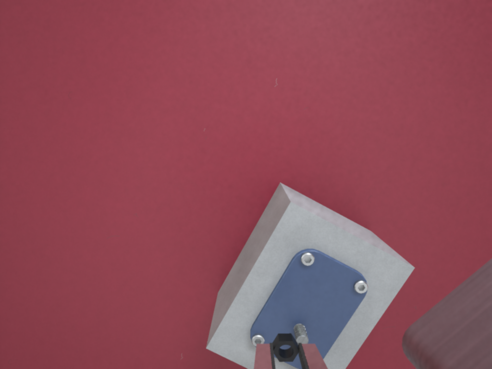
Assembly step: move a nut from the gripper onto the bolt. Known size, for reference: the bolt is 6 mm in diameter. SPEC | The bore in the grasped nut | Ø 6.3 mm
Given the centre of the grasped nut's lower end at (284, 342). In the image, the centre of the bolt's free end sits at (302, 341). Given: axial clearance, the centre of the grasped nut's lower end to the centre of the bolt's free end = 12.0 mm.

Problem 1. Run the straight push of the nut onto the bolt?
Not yet. Move the nut 0.8 cm to the right and 1.0 cm further from the camera. Then guide it straight on.
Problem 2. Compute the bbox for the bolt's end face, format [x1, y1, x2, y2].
[296, 335, 308, 346]
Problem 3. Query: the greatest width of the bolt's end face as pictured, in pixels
12
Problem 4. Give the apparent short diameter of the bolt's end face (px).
11
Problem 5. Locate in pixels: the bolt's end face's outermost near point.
(301, 335)
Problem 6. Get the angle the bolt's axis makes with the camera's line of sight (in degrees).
39
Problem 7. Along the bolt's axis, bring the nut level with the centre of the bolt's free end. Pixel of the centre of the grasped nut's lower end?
(281, 325)
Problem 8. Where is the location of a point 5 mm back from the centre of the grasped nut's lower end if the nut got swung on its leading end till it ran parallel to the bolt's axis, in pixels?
(285, 351)
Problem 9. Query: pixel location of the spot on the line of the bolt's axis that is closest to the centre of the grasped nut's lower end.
(307, 360)
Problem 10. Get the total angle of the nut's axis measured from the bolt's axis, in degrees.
0
